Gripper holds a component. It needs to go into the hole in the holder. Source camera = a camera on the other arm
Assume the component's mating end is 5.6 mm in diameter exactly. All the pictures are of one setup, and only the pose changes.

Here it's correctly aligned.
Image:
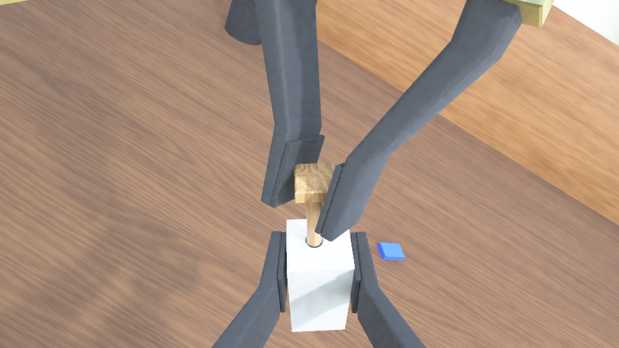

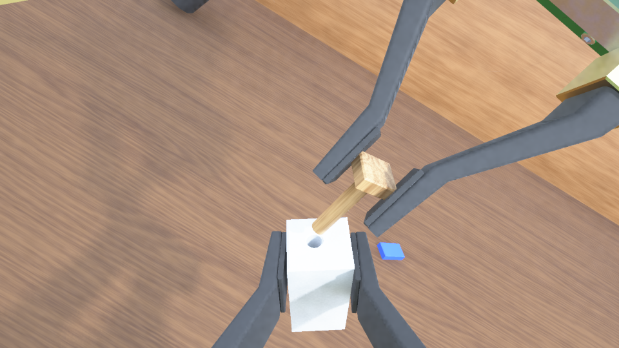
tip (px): [318, 228]
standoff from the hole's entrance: 7.4 mm

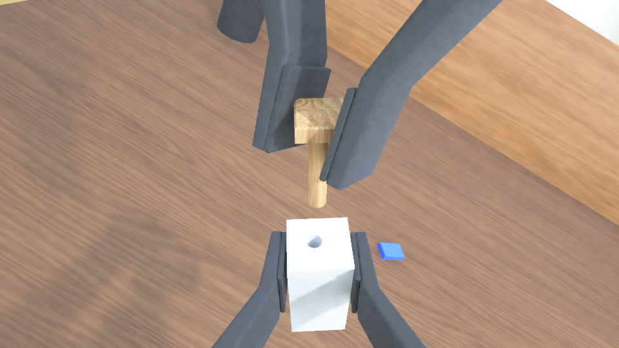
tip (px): [317, 201]
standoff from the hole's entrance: 28.1 mm

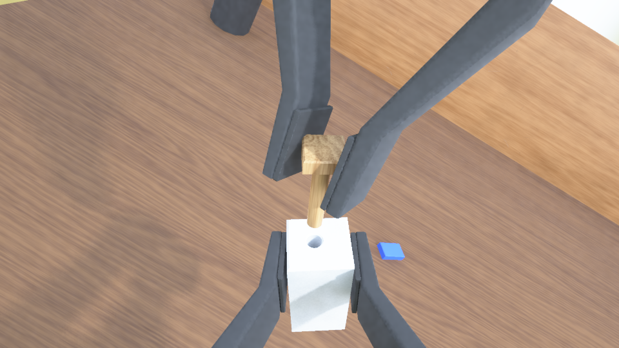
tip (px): [314, 222]
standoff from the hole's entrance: 11.6 mm
